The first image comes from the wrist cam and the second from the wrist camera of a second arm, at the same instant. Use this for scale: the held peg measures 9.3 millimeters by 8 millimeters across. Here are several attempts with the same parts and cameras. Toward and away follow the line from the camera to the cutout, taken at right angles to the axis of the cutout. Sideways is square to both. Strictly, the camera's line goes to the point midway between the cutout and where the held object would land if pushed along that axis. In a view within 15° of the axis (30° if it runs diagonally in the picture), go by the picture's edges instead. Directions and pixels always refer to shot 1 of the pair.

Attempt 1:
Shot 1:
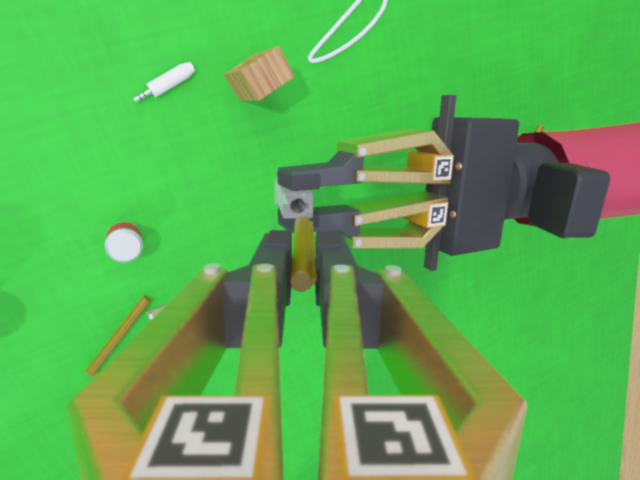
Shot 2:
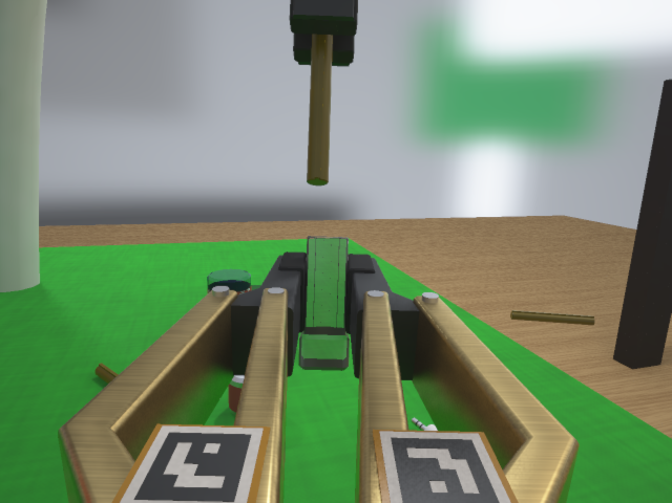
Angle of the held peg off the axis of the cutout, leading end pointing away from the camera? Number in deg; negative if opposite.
4

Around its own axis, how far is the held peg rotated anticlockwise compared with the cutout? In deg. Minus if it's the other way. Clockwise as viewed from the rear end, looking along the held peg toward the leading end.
0

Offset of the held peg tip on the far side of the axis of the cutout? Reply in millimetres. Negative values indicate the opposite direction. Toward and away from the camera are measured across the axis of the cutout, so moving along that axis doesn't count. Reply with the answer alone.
3.9
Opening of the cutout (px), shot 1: (298, 206)
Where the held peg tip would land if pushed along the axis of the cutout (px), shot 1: (298, 213)
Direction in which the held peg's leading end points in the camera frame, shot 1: [-0.03, -0.31, 0.95]
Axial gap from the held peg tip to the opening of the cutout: 19.9 mm

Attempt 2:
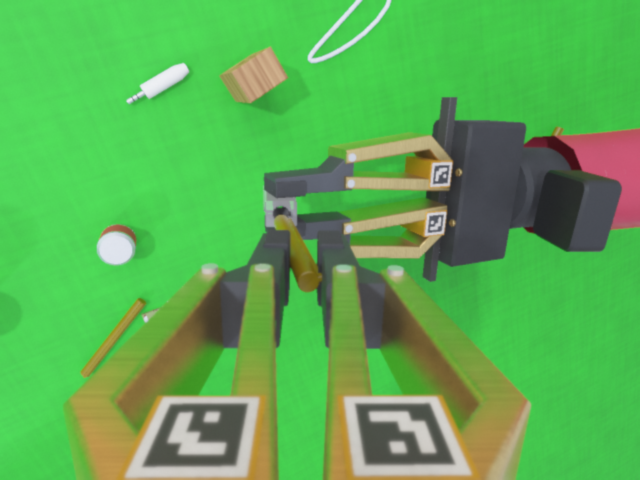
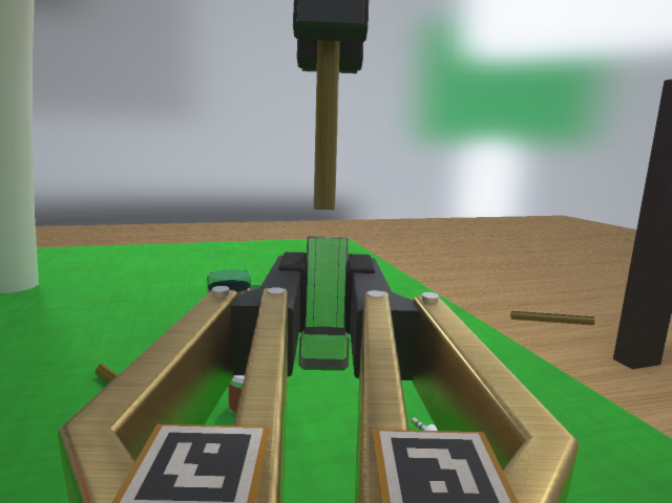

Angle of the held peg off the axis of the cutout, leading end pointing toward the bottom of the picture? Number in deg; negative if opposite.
0

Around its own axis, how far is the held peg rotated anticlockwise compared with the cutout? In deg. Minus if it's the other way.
13

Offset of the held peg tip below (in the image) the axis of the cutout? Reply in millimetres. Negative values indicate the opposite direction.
1.6
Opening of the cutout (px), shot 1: (281, 214)
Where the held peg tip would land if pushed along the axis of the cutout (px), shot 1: (280, 217)
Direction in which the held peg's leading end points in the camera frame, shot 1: [-0.21, -0.31, 0.93]
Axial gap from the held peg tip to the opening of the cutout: 10.2 mm
